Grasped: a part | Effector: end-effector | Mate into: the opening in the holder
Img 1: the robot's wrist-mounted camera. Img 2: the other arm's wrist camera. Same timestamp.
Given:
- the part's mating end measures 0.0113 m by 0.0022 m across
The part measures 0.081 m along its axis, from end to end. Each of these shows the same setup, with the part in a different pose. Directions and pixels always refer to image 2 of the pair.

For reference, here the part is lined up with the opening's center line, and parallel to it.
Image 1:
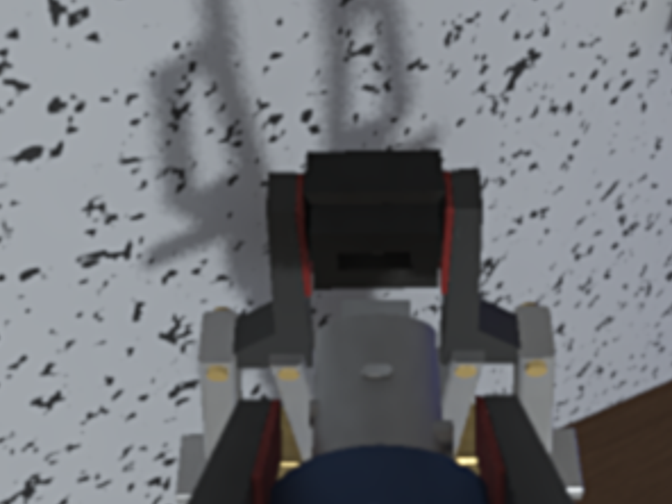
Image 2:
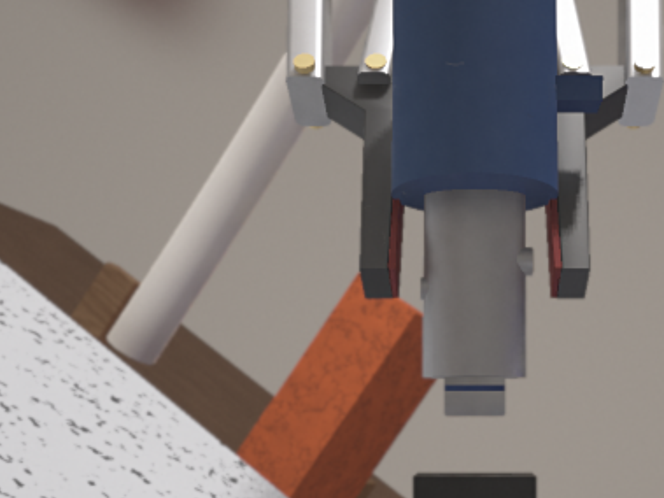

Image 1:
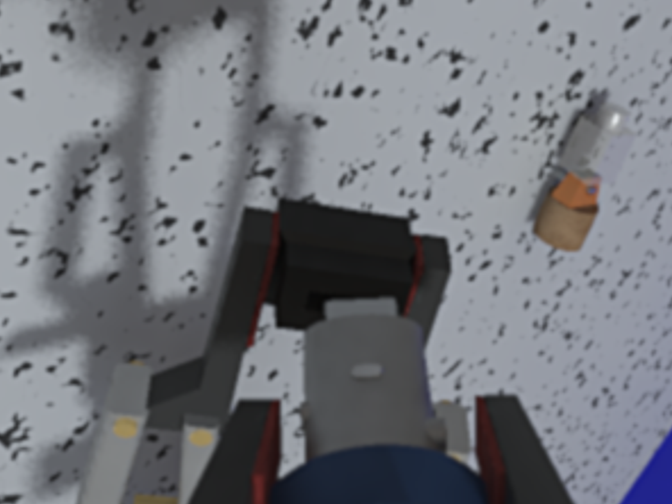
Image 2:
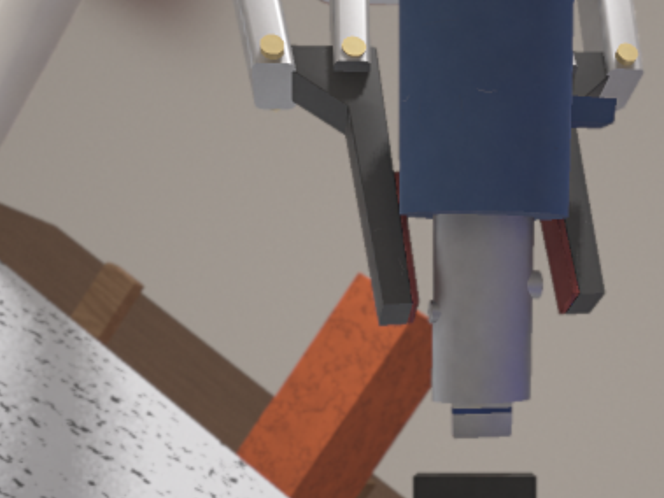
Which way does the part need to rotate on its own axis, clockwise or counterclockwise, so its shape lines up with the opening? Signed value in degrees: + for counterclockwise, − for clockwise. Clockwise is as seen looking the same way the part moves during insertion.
-14.0

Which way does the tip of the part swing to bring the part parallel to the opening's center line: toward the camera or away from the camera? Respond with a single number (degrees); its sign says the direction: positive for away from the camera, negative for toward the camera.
-11.1

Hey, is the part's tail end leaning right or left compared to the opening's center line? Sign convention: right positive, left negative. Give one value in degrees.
0.7
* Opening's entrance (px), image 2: (474, 474)
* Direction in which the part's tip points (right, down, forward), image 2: [-0.01, 0.99, 0.14]
